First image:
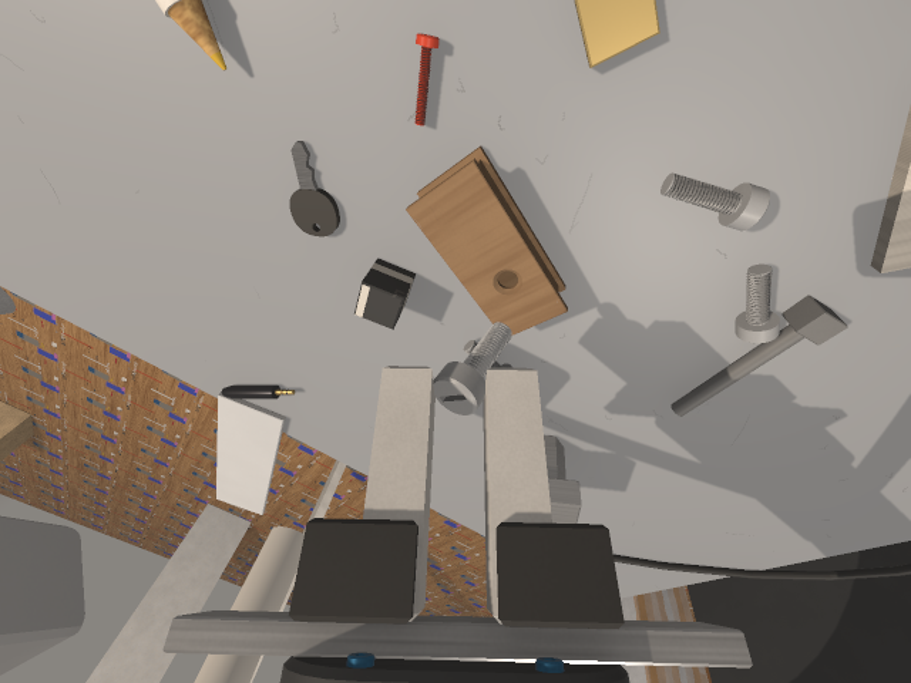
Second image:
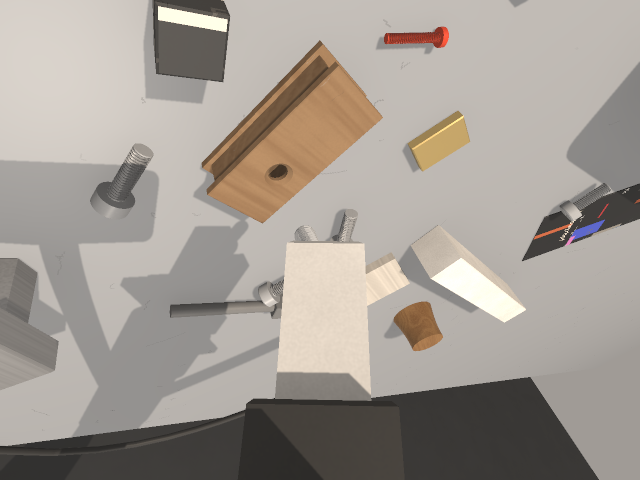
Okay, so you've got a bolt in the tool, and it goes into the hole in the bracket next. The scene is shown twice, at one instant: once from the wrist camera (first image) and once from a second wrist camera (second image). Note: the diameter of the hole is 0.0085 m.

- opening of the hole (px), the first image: (507, 282)
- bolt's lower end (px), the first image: (501, 331)
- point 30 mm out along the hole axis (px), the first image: (502, 326)
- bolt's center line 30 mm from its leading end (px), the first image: (458, 390)
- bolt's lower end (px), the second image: (304, 234)
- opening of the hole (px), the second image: (278, 175)
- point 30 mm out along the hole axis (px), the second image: (298, 226)
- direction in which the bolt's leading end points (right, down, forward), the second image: [-0.20, -0.48, 0.86]
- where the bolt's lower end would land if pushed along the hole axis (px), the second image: (281, 174)
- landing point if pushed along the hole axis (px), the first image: (508, 279)
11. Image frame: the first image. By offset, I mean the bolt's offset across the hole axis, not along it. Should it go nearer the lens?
No
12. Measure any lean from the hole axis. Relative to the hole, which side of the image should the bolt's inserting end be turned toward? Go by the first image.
Left
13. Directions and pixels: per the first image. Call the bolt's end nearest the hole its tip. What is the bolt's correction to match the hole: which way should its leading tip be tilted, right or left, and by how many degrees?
Left, 21 degrees
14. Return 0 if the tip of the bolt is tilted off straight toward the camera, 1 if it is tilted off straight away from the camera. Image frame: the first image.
0
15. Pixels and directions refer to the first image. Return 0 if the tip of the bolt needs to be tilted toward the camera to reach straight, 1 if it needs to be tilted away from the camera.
1
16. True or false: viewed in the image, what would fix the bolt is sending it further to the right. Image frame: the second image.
False
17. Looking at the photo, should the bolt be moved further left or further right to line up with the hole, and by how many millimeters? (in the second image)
Further left, 1 mm
